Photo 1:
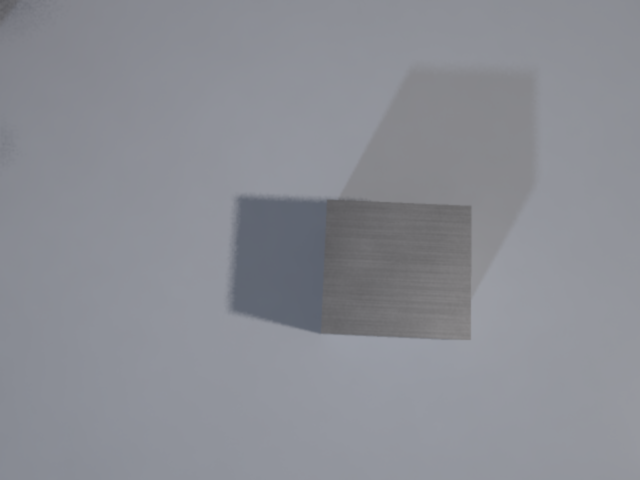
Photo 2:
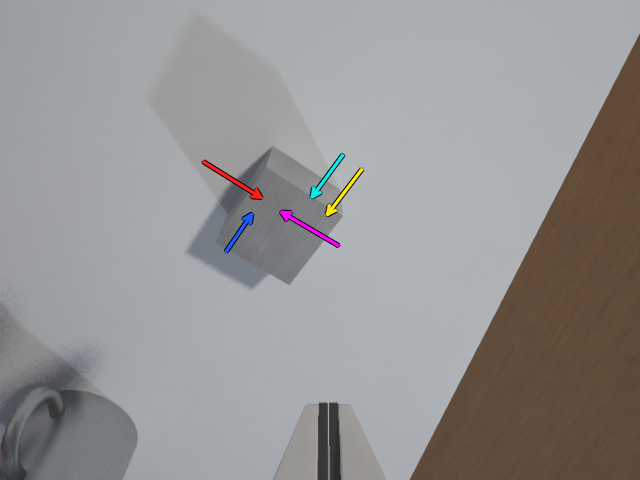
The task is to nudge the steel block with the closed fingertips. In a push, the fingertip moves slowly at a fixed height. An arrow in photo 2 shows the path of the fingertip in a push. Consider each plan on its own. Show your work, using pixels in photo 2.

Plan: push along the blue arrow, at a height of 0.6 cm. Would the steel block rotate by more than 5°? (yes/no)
Center of mass: [280, 215]
Path: [226, 251] to [251, 214]
Looking along the push, its line passes 1.2 cm left of the center of mass.
Pushing on the left turns it clockwise.
Answer: yes

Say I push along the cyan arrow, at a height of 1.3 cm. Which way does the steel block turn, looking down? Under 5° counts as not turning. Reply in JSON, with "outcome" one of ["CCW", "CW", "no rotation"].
Center of mass: [280, 215]
Path: [342, 155] to [312, 196]
Looking along the push, its line passes 1.0 cm left of the center of mass.
Pushing on the left turns it clockwise.
Answer: {"outcome": "CW"}

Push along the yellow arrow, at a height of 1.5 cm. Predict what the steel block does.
Center of mass: [280, 215]
Path: [361, 169] to [327, 214]
Looking along the push, its line passes 2.3 cm left of the center of mass.
Pushing on the left turns it clockwise.
Answer: It slides, and turns clockwise by about 25° (seen from above).
